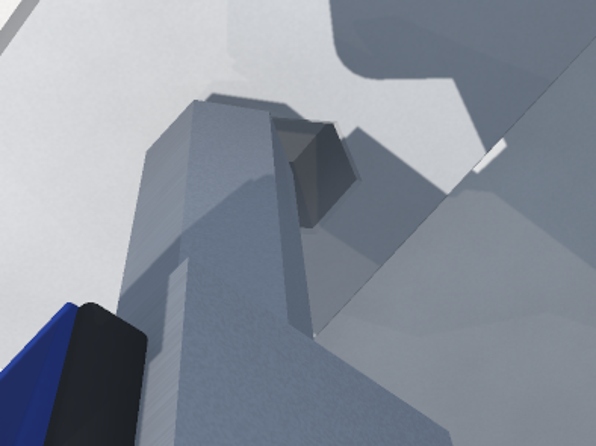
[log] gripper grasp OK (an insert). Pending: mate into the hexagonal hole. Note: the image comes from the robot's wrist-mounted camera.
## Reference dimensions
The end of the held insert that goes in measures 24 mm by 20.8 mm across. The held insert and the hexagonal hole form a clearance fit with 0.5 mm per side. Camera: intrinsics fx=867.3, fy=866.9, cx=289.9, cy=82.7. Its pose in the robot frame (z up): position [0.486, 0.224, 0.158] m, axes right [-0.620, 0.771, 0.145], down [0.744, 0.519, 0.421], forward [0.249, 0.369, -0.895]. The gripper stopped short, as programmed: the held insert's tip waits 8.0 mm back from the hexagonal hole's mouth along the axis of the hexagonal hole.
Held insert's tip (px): (220, 162)
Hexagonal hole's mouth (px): (289, 177)
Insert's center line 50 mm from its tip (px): (215, 388)
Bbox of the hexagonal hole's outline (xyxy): [222, 121, 354, 230]
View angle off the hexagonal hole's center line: 32°
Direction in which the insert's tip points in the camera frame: [-0.06, -0.41, 0.91]
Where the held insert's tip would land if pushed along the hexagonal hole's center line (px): (217, 139)
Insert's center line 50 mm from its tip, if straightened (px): (253, 390)

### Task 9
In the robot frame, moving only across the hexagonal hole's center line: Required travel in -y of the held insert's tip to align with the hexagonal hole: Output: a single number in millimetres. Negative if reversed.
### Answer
-15.2

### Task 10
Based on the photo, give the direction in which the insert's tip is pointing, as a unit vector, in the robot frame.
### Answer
[-0.04, 0.08, -1.00]

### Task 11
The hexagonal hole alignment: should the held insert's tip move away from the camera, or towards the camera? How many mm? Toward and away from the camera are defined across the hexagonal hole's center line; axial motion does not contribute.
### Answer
Away, 10.7 mm

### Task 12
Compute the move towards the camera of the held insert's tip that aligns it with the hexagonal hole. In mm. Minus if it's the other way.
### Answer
-10.7

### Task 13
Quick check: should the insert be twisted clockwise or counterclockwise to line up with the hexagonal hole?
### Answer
counterclockwise

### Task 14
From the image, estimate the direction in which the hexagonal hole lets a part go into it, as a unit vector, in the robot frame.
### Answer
[0.00, 0.00, -1.00]

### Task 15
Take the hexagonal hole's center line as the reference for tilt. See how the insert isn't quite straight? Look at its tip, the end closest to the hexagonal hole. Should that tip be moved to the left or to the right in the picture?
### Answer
Left

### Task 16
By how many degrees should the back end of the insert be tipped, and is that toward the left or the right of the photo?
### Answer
5°, toward the right.

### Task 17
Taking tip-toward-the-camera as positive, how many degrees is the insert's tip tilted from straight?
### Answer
-2 degrees

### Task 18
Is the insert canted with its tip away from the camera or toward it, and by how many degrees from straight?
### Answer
Tip away from the camera, 2°
